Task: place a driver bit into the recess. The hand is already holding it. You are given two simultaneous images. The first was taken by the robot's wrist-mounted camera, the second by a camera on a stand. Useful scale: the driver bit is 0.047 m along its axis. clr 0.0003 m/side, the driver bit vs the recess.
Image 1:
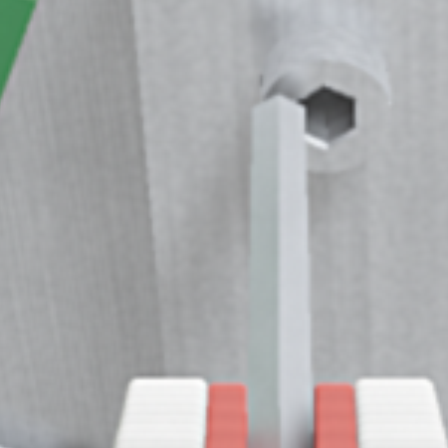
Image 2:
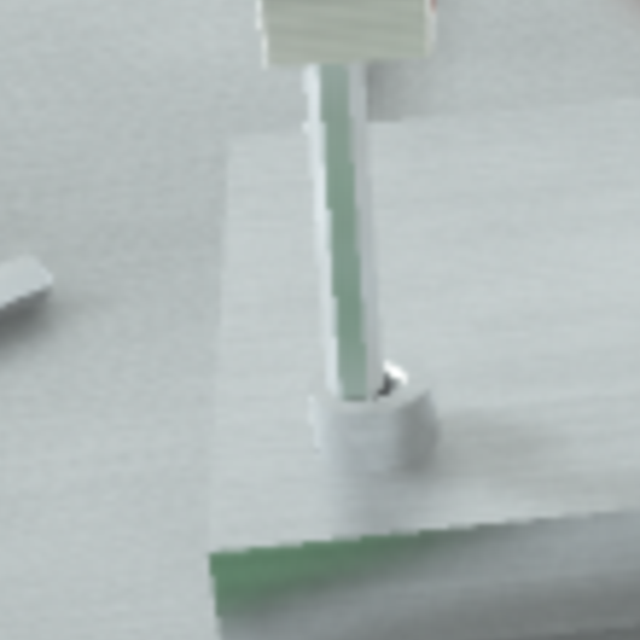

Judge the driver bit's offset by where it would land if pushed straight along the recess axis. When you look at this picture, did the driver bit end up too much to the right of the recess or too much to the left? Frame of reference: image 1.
left
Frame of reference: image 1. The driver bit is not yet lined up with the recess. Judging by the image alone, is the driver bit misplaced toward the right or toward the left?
Toward the left
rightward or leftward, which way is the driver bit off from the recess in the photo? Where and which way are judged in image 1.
leftward
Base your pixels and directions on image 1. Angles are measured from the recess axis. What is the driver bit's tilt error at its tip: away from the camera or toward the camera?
The tip is off by 2.8° toward the camera.
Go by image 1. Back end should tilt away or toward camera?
toward
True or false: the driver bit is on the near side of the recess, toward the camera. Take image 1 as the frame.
True
